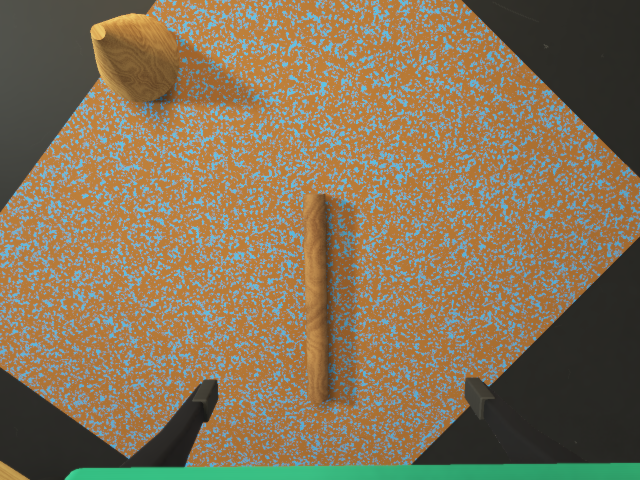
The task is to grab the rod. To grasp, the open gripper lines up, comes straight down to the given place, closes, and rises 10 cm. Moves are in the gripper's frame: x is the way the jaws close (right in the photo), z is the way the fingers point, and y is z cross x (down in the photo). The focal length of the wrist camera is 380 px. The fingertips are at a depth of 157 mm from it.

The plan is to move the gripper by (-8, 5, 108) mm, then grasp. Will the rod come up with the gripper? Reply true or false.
false

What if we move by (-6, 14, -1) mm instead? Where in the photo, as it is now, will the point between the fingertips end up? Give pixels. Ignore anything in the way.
(327, 421)

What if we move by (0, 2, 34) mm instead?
(337, 354)
